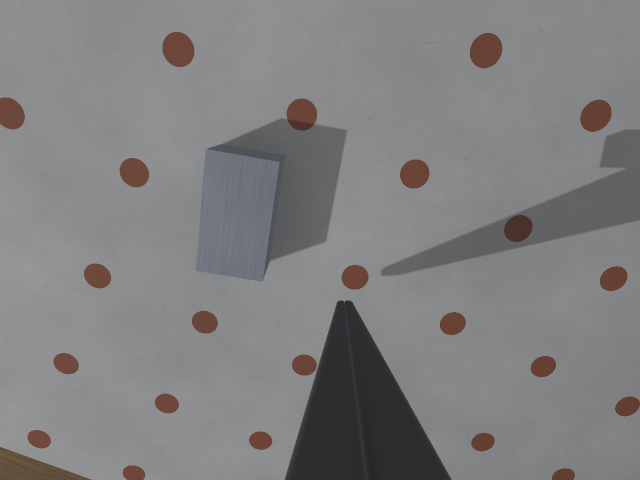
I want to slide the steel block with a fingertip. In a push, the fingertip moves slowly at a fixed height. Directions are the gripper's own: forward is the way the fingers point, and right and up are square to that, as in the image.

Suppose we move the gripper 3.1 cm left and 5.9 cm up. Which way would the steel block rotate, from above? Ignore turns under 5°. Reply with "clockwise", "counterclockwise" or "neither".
counterclockwise

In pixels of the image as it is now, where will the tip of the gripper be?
(265, 160)

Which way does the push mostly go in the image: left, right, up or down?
up

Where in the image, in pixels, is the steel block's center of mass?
(241, 211)
